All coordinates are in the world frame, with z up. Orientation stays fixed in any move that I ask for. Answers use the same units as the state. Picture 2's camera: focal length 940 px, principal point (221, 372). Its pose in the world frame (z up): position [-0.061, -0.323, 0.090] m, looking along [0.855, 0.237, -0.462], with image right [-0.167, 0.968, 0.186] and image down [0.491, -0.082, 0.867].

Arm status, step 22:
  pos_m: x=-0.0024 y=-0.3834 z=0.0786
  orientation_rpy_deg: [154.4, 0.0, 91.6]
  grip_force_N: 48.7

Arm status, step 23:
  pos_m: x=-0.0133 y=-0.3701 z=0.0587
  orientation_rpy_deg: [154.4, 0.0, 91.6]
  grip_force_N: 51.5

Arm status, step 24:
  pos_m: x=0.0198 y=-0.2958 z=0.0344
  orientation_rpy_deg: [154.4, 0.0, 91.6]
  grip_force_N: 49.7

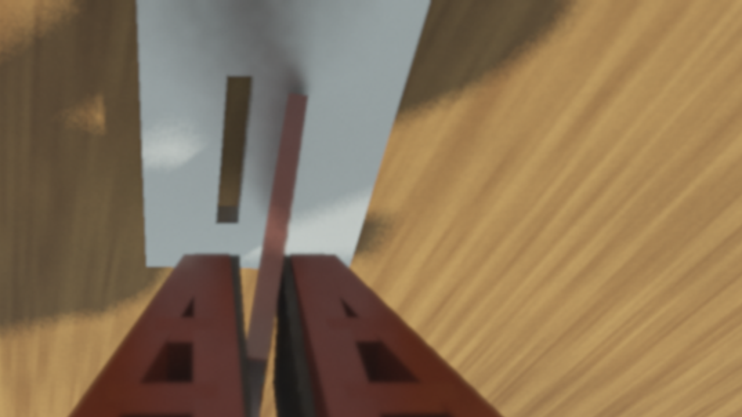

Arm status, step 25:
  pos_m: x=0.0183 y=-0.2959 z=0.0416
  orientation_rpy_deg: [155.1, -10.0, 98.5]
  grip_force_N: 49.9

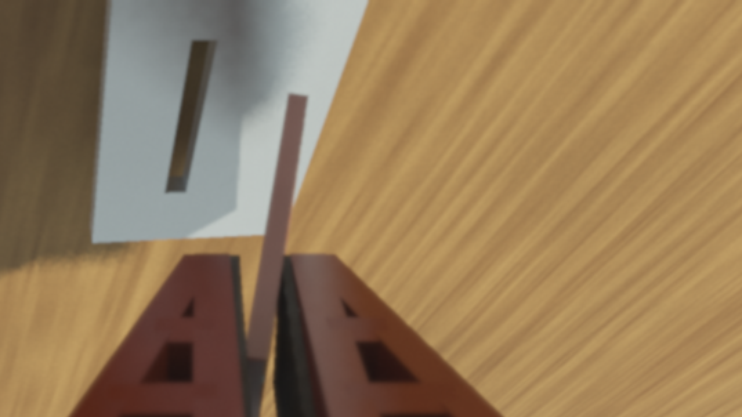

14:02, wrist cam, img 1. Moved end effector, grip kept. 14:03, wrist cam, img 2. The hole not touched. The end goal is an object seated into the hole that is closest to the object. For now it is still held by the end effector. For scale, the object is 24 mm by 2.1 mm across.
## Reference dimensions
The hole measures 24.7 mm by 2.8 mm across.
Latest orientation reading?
[155.1, -10.0, 98.5]
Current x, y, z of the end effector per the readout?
x=0.0183 y=-0.2959 z=0.0416
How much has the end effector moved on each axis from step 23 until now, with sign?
x=0.0316 y=0.0742 z=-0.0171
